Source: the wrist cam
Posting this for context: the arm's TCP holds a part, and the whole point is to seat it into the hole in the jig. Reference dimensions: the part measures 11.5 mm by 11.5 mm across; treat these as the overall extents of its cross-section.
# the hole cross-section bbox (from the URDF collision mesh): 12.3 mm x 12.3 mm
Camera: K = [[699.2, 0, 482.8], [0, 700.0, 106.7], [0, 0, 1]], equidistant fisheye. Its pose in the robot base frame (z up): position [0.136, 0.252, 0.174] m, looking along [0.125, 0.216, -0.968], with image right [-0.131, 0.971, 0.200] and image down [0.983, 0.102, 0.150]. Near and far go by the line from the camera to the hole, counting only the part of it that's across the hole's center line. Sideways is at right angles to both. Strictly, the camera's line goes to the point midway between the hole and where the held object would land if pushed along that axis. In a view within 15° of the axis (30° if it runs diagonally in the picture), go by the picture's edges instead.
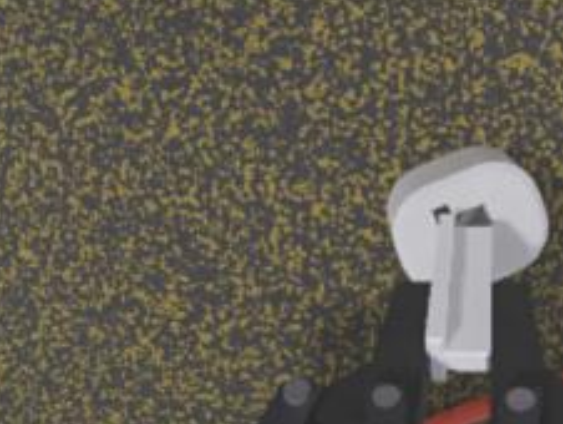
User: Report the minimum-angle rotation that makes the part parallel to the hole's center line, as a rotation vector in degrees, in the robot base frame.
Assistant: [-10, -19, 0]
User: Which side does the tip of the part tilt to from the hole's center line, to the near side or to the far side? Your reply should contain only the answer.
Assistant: Near side
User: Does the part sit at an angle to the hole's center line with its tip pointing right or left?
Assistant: Right
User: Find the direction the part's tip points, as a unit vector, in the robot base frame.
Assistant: [-0.33, 0.17, -0.93]
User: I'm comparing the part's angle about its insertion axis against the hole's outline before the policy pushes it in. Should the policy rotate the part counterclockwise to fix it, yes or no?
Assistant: Yes.
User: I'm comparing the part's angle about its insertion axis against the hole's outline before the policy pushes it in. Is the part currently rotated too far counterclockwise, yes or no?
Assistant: No.
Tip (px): (466, 233)
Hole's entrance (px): (465, 223)
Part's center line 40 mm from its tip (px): (458, 363)
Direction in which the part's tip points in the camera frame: [0.02, -0.44, 0.90]
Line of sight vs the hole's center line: 21 deg
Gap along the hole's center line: 5.7 mm
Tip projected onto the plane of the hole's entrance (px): (462, 225)
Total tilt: 21 deg
